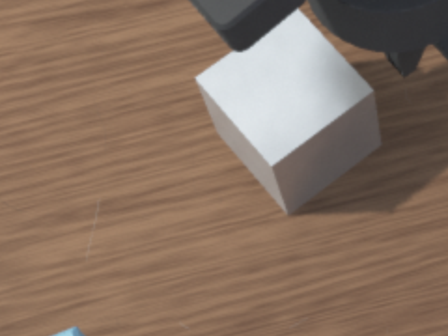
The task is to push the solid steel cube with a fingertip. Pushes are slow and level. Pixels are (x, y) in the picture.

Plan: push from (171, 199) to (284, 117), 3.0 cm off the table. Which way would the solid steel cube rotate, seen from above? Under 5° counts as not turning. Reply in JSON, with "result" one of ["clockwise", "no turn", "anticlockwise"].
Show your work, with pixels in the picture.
In the picture, it goes mostly right.
The center of mass is at (292, 112).
The push's line passes through the center of mass.
Pushing right, through the center of mass, slides it with almost no turn.
Answer: {"result": "no turn"}
